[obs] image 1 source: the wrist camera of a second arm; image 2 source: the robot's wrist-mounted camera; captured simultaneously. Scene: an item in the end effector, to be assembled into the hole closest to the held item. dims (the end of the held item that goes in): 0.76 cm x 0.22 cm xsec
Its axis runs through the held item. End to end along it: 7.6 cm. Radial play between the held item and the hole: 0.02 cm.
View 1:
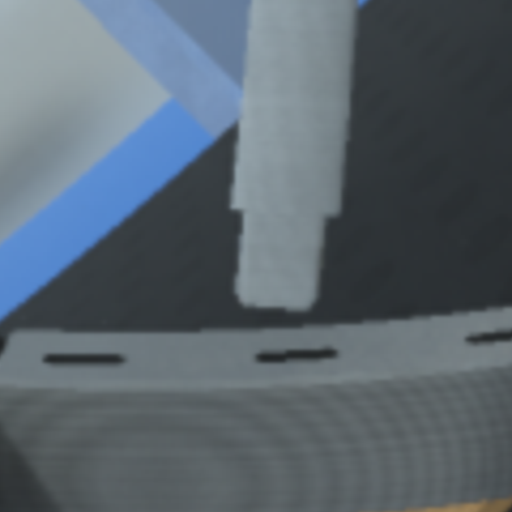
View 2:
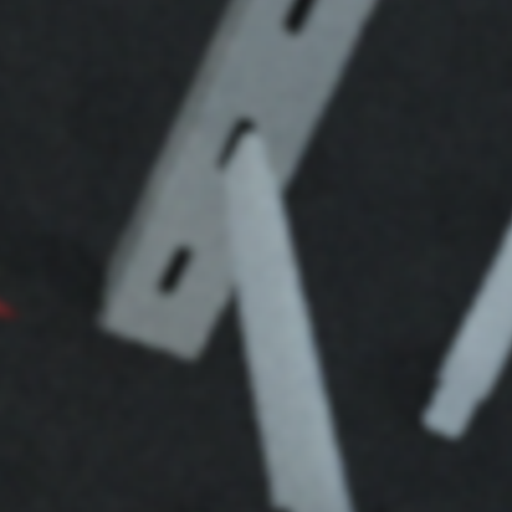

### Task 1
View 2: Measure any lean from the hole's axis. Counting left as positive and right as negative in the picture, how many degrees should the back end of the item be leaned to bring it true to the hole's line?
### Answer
7°

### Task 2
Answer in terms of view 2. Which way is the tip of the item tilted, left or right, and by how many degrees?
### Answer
Left, 7 degrees

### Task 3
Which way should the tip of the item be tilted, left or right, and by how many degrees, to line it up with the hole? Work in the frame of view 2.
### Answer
Right, 7 degrees

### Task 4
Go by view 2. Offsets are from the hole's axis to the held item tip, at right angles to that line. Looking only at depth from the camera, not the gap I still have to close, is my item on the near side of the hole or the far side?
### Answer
It's on the near side.

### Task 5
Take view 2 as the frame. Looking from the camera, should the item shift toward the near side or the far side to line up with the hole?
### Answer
Far side

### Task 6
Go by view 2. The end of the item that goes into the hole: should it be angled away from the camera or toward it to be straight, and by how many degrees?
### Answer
Away from the camera, 11°

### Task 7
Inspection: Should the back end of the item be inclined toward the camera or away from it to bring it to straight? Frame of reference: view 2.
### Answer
The back end should be inclined 11° toward the camera.

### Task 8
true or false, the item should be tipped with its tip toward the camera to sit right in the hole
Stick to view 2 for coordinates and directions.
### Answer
false
